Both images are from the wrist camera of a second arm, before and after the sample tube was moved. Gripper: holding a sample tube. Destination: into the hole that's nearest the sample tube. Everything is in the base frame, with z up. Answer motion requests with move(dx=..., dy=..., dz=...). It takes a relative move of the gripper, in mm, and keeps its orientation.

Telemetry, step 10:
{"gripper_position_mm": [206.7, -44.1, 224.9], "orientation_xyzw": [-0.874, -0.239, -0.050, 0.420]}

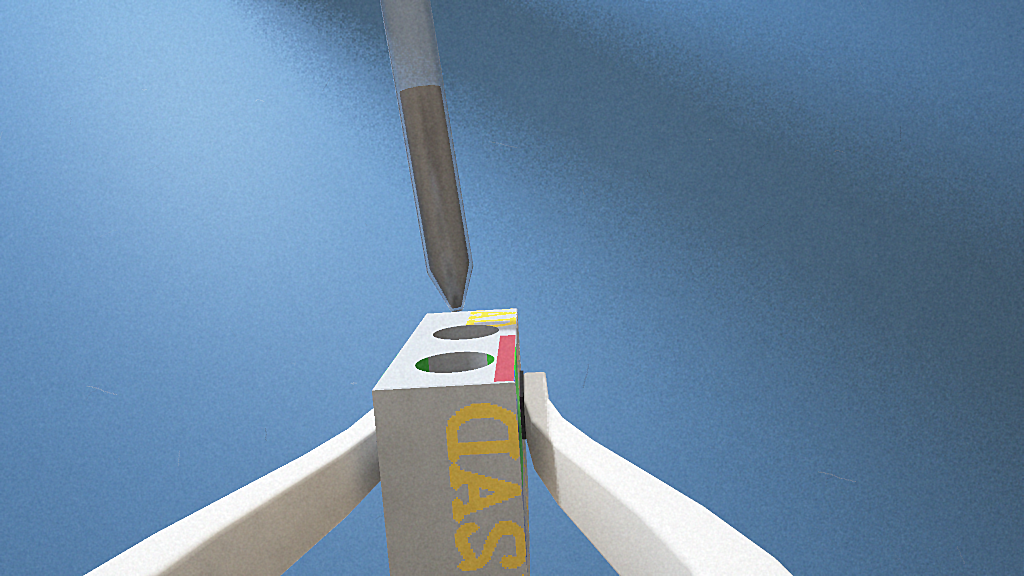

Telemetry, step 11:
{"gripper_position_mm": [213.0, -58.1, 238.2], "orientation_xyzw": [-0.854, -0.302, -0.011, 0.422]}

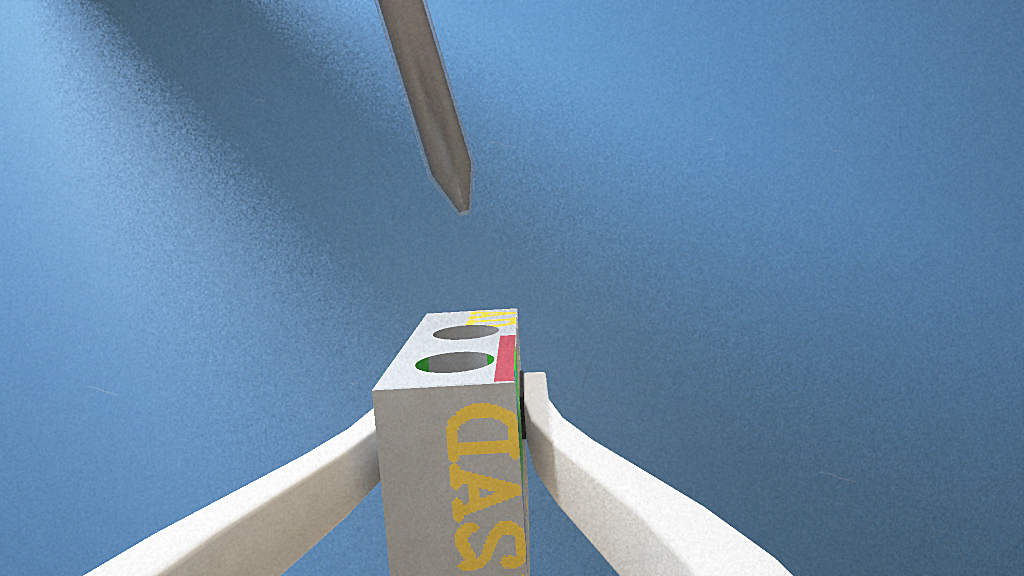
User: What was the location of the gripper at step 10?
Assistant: [206.7, -44.1, 224.9]
